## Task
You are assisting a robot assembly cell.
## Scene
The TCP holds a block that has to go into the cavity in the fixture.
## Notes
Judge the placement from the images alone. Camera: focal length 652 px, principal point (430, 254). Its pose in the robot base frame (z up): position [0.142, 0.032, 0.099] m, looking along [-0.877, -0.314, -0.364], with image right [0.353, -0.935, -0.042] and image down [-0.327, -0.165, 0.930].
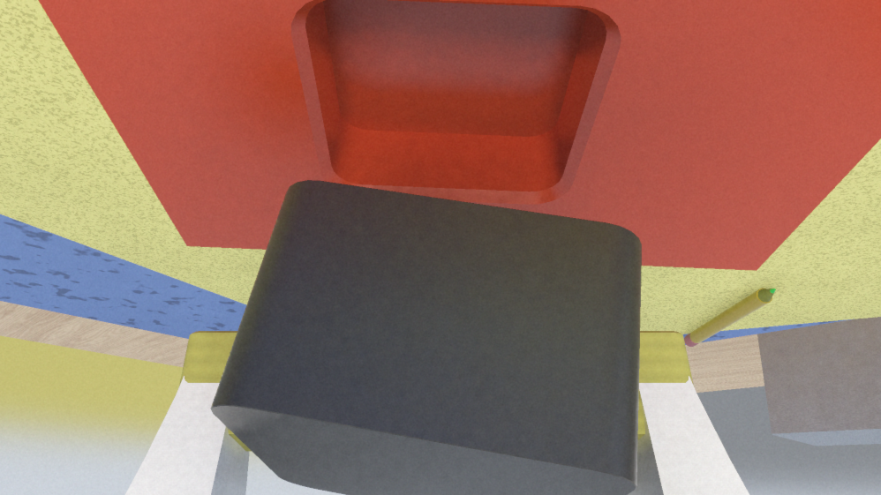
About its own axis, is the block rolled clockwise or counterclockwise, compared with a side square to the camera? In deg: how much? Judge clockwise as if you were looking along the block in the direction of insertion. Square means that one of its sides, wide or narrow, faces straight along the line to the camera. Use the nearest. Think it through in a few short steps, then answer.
Across its leading end, its midline runs from (308, 263) to (607, 310)
Square to the camera, that would run from (307, 259) to (605, 313)
So it's rolled about 3° counterclockwise
Answer: counterclockwise, 3°
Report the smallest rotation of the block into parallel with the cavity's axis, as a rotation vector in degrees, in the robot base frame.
[7, 3, -1]
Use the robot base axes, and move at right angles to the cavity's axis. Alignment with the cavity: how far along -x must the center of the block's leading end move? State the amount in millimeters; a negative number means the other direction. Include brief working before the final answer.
Move right ≈ -1.6 mm, along [0.37, -0.93, 0.00]
Move to the far side ≈ 0.7 mm, along [-0.92, -0.37, 0.15]
x: -1.6 × 0.37 + 0.7 × -0.92 = -1.2 mm
Answer: 1.2
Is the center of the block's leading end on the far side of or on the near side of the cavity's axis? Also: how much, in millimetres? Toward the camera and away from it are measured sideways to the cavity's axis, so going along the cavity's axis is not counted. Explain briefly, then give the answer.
Leading end at (455, 286), cavity at (450, 119)
Gap along the axis ≈ 34.9 mm
Pushed straight in, it lands at (459, 117)
Its miss has a component of 2.7 px to the near side
Scale that way ≈ 3.68 px/mm
Offset = 2.7 / 3.68 = 0.7 mm
Answer: near side, 0.7 mm
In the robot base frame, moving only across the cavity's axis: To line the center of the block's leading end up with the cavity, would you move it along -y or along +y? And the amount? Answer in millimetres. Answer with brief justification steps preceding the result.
Move right ≈ -1.6 mm, along [0.37, -0.93, 0.00]
Move to the far side ≈ 0.7 mm, along [-0.92, -0.37, 0.15]
y: -1.6 × -0.93 + 0.7 × -0.37 = 1.2 mm
Answer: +y, 1.2 mm
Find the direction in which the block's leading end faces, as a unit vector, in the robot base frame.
[-0.08, -0.18, -0.98]
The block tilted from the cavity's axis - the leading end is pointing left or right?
right
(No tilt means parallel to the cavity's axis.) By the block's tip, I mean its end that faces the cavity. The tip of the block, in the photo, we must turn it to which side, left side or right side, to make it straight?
left
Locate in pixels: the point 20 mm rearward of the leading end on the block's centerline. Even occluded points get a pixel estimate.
(432, 409)
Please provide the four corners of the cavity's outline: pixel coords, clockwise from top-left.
(297, 5), (617, 18), (557, 200), (333, 190)
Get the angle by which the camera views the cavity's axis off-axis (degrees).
48°
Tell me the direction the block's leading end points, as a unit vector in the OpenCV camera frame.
[0.18, -0.86, 0.49]
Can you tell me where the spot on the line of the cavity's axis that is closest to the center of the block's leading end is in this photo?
(444, 288)
